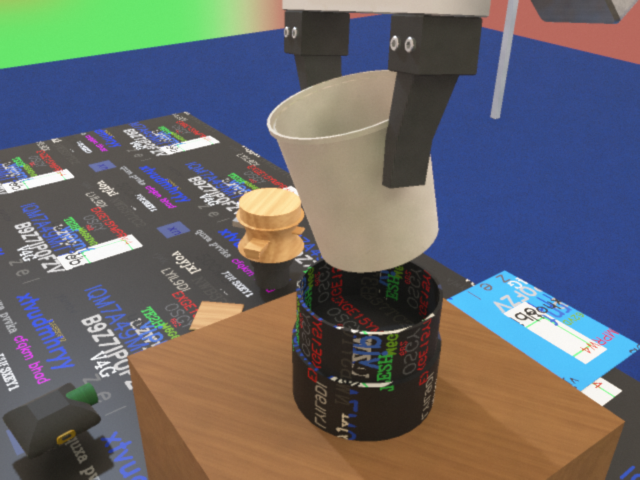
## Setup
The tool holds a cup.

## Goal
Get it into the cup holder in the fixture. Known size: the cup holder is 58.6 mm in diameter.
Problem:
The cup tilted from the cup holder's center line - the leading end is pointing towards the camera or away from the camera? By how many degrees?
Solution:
3.5° away

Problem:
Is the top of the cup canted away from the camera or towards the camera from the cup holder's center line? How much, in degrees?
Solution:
3.5° towards

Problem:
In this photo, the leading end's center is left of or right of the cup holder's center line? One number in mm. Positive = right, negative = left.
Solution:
2.1

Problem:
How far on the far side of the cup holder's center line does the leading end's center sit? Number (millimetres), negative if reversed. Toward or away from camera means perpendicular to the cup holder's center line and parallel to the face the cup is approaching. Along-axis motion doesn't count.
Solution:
8.6

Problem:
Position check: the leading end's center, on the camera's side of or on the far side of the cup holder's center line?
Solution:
far side

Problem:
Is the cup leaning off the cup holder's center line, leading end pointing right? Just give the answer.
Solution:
yes

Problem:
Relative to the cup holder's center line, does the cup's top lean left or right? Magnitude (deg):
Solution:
14.9° left

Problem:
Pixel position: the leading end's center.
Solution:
(378, 235)

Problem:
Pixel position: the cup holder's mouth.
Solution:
(369, 288)

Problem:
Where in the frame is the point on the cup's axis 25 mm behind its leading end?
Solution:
(365, 183)

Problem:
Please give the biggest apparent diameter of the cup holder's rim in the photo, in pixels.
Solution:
140

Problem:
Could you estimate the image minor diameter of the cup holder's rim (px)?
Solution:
79

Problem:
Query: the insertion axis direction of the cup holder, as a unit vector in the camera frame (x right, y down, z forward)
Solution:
[-0.02, 0.86, 0.50]

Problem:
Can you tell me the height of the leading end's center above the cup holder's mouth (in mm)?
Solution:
20.7

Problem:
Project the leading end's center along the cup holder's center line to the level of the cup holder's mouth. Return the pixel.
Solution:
(375, 277)

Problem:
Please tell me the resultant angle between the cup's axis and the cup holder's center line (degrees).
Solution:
15.3
